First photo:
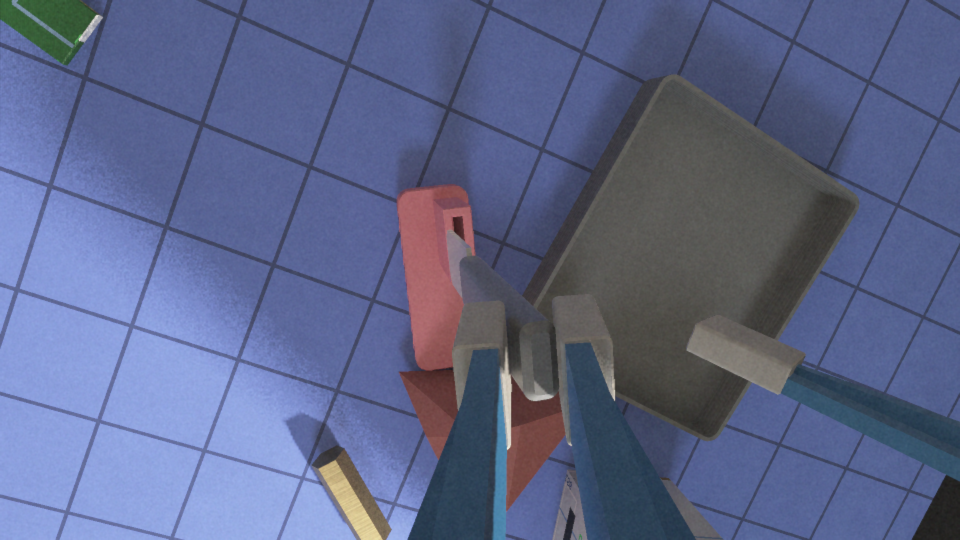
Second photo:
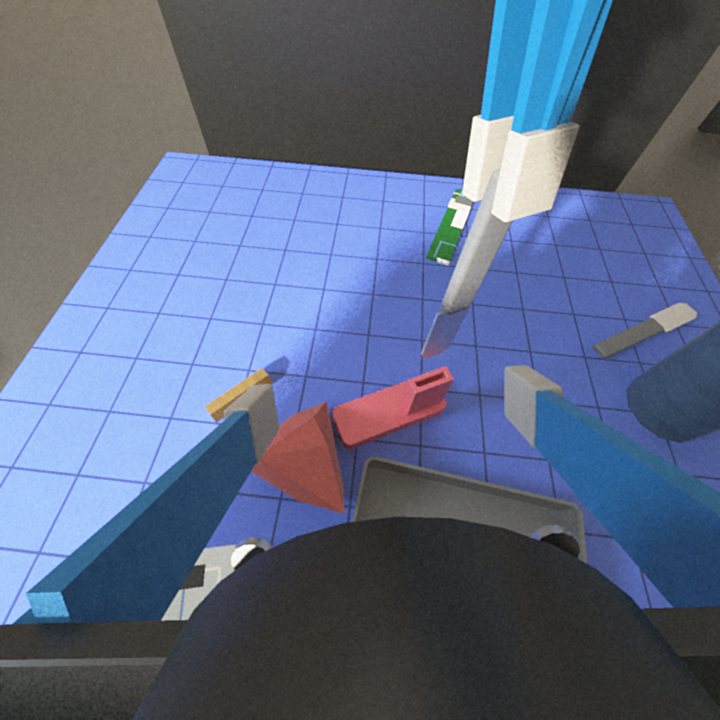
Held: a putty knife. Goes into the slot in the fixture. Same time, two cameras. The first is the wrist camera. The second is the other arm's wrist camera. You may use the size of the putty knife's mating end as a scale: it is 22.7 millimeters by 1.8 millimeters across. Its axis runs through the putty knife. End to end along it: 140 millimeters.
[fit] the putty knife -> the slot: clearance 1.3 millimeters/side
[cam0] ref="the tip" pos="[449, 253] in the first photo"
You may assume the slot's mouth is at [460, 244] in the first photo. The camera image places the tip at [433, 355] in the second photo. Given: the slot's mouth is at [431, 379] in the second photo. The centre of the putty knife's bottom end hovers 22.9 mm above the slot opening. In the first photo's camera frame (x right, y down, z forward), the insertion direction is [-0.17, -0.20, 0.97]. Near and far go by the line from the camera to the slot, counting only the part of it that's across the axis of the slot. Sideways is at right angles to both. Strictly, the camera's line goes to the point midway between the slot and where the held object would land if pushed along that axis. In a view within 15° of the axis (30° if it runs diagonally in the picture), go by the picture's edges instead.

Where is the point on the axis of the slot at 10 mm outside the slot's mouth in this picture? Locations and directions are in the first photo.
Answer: [463, 247]

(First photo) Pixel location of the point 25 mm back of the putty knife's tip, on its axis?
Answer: [458, 264]

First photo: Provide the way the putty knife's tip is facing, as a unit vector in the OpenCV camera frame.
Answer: [-0.19, -0.19, 0.96]

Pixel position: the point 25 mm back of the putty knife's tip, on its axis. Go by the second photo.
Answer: [441, 336]

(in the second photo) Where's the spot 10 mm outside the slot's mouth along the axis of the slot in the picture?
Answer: [434, 373]

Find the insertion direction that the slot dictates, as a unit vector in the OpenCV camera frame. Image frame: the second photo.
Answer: [-0.03, 0.51, 0.86]

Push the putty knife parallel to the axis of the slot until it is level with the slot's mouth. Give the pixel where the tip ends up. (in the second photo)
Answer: [427, 370]

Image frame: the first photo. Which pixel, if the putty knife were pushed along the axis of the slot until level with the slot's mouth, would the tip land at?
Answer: [443, 245]

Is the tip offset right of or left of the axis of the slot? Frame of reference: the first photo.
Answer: Left

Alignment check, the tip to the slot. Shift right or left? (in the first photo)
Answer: Right

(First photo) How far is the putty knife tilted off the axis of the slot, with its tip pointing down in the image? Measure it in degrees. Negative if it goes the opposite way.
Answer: 0.4

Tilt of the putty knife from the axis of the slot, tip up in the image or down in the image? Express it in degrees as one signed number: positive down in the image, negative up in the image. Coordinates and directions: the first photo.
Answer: 0.4

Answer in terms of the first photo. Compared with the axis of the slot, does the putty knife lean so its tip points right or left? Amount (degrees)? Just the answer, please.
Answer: 1.0° left

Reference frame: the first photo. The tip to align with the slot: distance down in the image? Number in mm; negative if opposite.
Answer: 0

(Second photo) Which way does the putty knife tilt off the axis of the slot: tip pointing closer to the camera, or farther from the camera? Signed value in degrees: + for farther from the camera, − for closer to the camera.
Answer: 0.4
